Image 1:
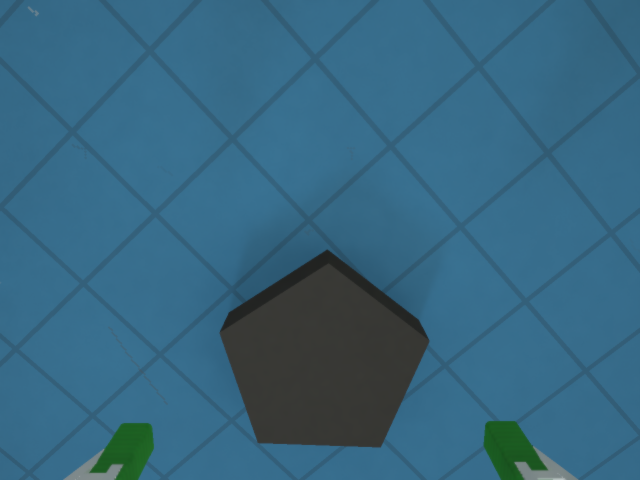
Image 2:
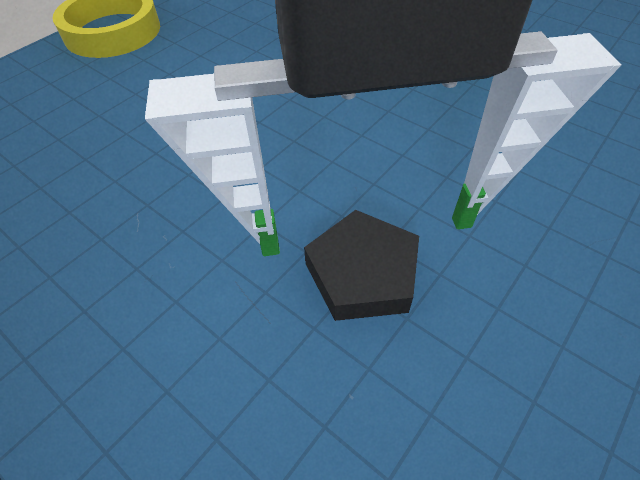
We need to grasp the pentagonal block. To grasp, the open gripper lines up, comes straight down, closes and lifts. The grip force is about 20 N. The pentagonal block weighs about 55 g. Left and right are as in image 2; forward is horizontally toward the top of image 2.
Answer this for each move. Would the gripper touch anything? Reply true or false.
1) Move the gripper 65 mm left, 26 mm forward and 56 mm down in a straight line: true
